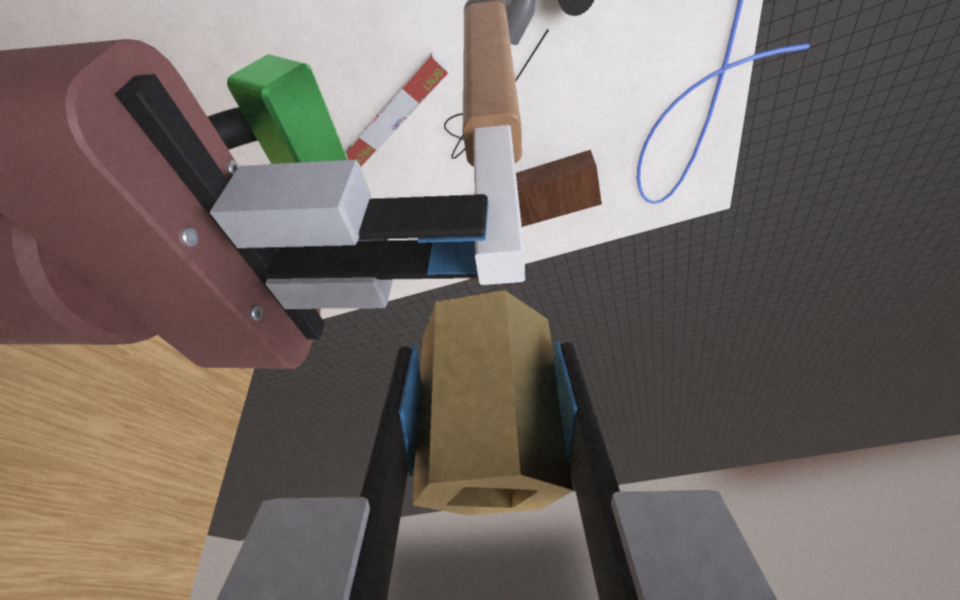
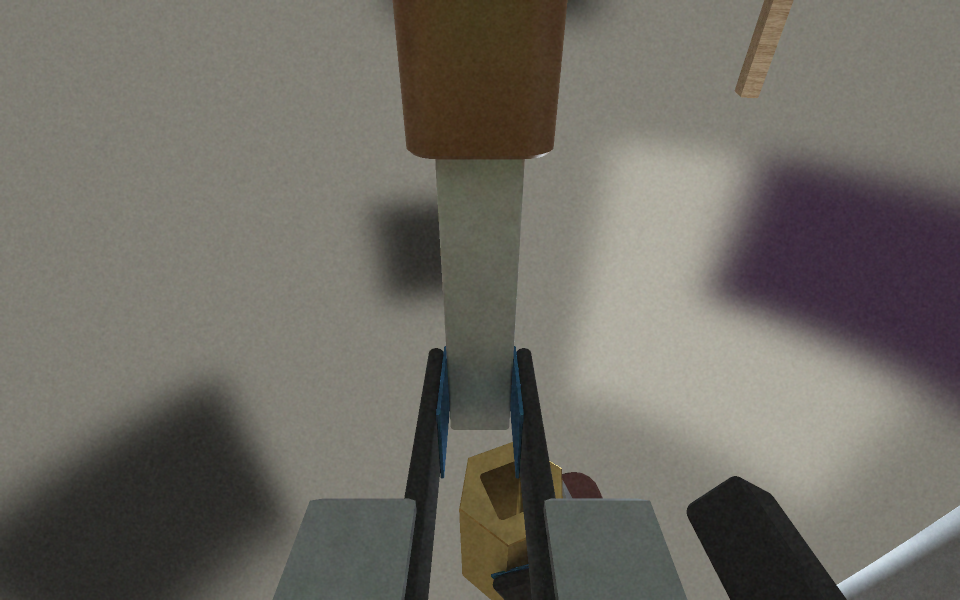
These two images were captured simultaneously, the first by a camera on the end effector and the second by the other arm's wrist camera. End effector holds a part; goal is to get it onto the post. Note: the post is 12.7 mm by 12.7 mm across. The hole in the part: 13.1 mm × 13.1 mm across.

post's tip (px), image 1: [500, 268]
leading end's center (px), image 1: [483, 328]
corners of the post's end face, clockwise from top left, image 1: [474, 254], [523, 250], [524, 281], [479, 284]
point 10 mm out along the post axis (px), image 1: [502, 297]
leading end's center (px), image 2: [512, 487]
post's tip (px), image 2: [480, 407]
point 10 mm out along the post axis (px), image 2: [480, 435]
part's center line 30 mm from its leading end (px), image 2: [508, 546]
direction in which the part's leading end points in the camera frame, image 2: [0.00, -0.82, -0.58]
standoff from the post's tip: 24 mm
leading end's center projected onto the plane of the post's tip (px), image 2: [517, 422]
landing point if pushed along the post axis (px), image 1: [481, 248]
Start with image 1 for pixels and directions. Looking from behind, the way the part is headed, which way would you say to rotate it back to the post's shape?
Counterclockwise.
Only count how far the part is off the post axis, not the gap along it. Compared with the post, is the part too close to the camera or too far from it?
Too close
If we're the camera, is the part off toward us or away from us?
toward us
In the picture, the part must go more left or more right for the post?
More right
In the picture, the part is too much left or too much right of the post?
Too much left
